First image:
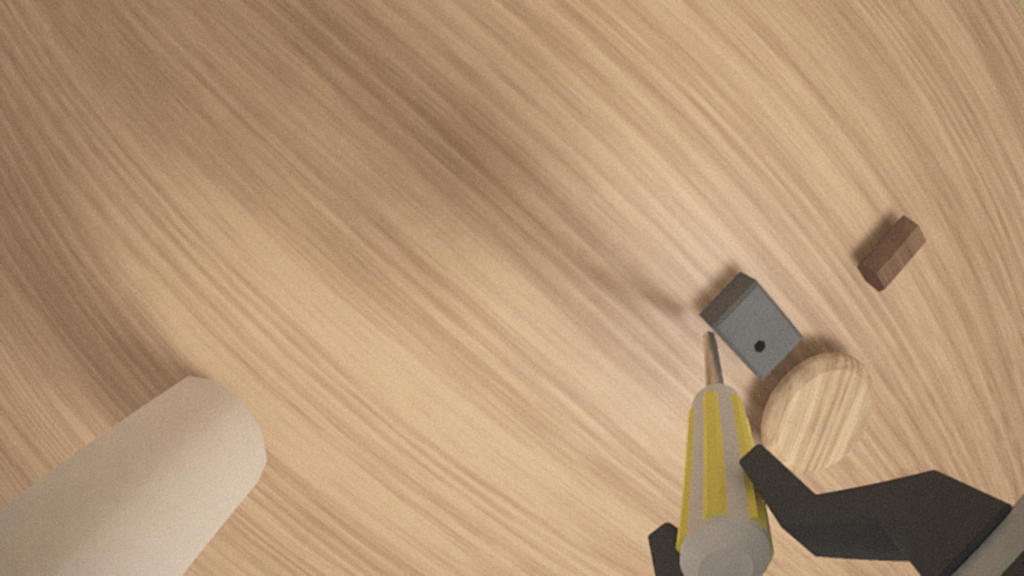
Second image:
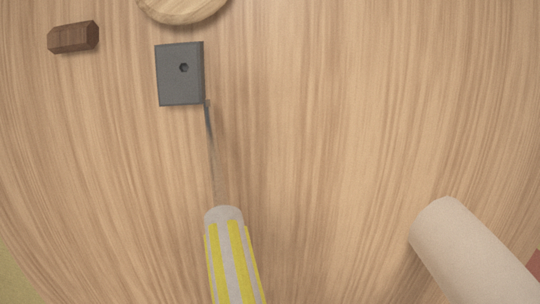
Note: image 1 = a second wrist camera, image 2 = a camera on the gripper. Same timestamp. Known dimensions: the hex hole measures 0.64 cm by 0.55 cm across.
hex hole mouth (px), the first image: [760, 346]
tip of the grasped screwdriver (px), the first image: [709, 337]
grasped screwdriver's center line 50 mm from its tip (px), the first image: [713, 369]
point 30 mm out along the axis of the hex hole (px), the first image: [788, 370]
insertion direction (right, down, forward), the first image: [0.05, -0.22, 0.97]
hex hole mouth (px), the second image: [183, 67]
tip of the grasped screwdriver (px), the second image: [207, 102]
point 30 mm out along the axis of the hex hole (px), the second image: [172, 74]
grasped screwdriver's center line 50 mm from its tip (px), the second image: [213, 153]
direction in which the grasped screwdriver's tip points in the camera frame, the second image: [-0.24, -0.63, 0.73]
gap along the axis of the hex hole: 0.9 mm
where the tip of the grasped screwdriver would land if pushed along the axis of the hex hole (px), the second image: [207, 102]
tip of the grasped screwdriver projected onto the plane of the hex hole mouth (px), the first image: [708, 336]
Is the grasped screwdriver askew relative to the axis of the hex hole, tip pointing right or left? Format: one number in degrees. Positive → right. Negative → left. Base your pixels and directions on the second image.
-8
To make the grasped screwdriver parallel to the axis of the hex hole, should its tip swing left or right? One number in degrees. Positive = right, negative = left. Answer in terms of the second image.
8
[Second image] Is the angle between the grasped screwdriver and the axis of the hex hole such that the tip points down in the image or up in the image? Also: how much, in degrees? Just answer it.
up, 16°
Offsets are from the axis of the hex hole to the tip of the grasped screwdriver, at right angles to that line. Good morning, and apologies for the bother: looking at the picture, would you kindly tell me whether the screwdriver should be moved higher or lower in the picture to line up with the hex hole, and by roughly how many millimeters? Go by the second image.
Higher, by 23.1 mm
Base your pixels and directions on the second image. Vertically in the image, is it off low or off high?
Low
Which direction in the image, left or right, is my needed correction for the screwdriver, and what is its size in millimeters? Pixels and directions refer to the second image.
Left, 13.9 mm
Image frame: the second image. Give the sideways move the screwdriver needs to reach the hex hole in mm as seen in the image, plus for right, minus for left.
-13.9 mm
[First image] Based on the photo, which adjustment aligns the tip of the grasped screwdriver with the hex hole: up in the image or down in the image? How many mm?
down, 5.0 mm
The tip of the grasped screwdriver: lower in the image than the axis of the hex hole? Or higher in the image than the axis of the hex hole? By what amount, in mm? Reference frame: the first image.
higher, 5.0 mm
